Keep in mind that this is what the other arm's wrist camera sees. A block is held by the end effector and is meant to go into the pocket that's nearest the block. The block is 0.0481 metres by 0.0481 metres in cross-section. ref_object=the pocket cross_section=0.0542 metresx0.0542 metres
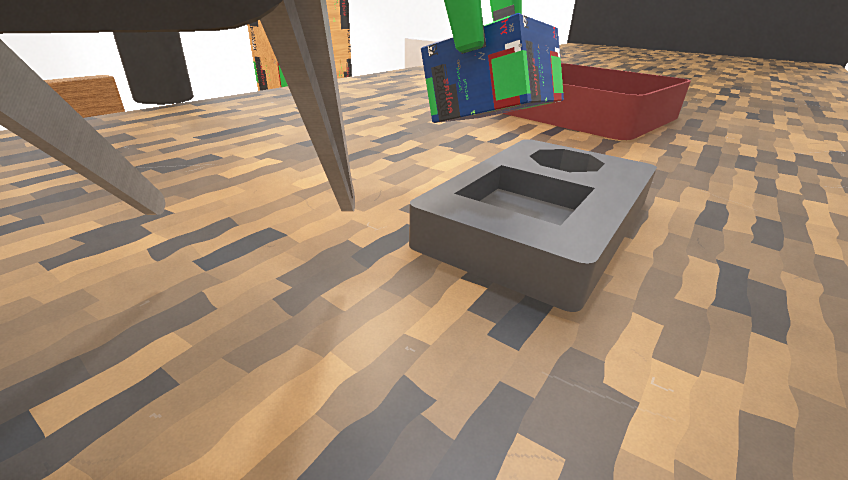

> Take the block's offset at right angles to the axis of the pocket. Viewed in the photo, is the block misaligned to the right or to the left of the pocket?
Left

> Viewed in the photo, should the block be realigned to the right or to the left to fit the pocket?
Right

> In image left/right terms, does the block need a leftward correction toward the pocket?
No

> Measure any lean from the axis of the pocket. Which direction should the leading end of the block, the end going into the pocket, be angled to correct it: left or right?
left

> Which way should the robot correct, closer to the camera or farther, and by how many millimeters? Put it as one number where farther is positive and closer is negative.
-8.3 mm

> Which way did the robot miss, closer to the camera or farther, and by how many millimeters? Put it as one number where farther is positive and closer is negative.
+8.3 mm

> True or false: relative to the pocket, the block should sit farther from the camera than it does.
False

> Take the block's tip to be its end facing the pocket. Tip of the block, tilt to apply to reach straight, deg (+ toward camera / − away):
-14°
